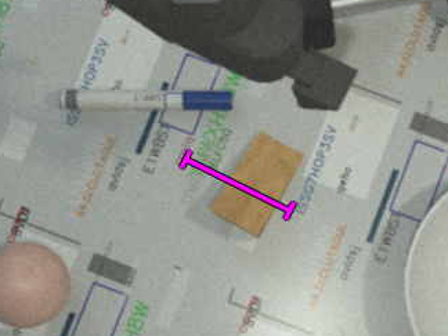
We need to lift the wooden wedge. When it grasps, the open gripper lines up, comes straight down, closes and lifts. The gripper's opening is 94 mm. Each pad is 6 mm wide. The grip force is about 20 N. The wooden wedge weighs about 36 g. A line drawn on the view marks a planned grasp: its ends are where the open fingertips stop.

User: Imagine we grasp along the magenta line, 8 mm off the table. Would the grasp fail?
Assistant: No
